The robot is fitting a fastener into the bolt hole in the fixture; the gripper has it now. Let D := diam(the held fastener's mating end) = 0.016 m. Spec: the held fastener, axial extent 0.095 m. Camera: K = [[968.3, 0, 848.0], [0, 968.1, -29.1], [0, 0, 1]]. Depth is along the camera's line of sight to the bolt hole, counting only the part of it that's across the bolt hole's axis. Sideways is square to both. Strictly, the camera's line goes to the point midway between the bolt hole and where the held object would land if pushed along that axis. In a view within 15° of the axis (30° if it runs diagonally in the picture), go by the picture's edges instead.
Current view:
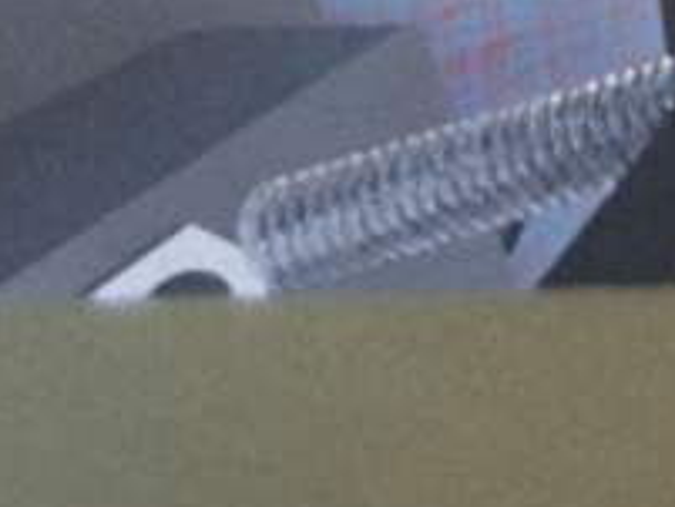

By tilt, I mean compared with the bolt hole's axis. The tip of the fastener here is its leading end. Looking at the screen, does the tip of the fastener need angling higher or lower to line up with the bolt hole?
Higher
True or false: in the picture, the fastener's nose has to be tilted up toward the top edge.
True
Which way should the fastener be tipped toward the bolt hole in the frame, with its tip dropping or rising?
rising
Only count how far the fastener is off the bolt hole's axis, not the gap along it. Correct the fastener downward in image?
Yes
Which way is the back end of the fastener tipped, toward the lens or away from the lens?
Away from the lens
